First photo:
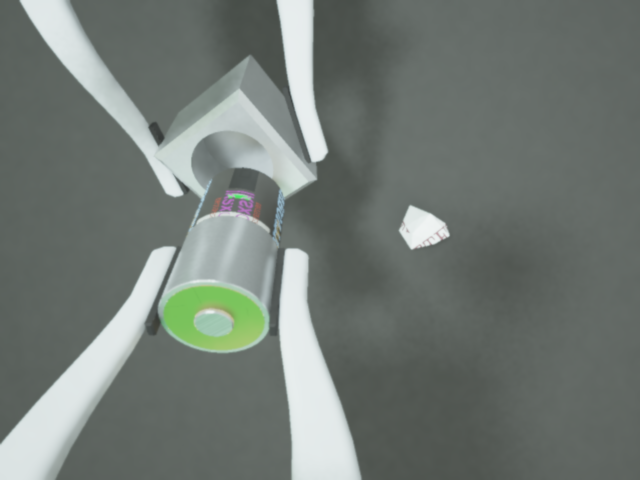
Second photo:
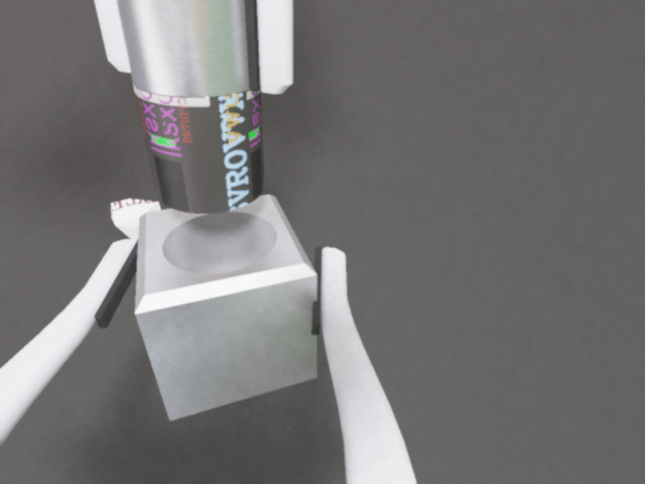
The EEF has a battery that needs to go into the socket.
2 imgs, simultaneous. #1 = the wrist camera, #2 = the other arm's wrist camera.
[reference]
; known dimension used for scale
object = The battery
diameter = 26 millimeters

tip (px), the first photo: [245, 201]
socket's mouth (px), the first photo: [232, 168]
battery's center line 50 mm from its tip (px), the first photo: [214, 320]
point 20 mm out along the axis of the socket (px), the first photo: [223, 201]
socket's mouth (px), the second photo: [221, 239]
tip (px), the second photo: [211, 187]
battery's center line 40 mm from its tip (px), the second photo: [190, 5]
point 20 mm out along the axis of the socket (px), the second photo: [209, 163]
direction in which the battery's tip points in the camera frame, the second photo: [-0.06, 0.83, 0.55]
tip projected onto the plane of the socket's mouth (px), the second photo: [217, 222]
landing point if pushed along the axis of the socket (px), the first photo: [248, 184]
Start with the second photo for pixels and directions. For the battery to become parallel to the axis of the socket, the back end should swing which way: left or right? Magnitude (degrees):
left, 1.7°
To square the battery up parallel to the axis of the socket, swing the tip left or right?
right
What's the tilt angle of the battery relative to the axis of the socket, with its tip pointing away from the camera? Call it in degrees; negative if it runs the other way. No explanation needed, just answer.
1.5
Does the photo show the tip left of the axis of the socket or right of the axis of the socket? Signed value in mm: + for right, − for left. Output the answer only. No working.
0
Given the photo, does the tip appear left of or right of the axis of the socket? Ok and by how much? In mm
0 mm
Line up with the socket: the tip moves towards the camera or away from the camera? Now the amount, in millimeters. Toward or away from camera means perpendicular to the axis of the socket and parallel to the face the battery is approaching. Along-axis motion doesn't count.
towards, 8 mm
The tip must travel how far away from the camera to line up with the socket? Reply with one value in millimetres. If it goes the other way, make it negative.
-8
